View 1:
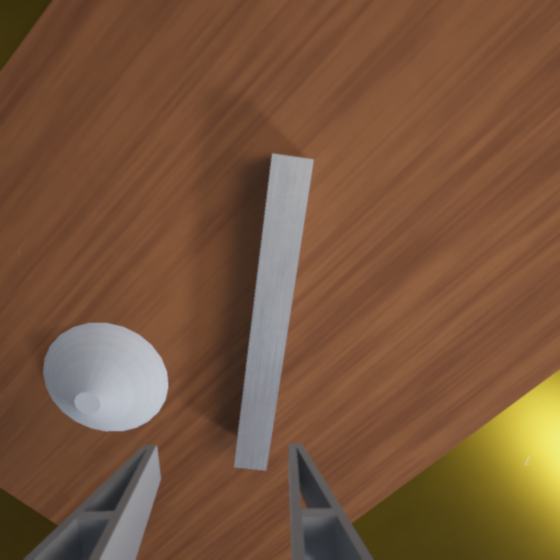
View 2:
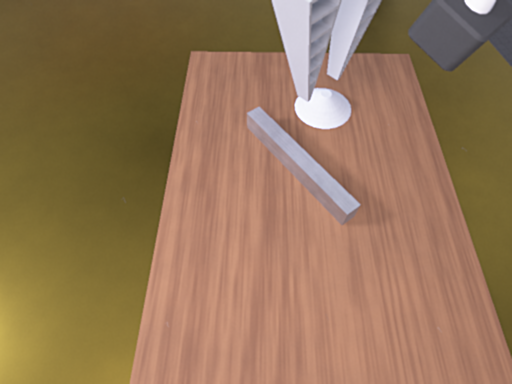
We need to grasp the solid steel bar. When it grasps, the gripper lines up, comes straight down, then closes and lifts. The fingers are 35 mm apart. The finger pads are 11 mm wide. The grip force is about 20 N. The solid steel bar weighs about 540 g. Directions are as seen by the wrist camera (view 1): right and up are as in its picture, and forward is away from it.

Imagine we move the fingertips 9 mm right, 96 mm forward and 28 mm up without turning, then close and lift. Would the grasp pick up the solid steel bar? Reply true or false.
true

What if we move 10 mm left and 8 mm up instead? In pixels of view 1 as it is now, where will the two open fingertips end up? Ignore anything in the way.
(121, 433) and (251, 432)

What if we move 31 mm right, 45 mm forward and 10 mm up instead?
(275, 380) and (366, 379)

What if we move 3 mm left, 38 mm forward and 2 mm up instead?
(182, 408) and (278, 407)
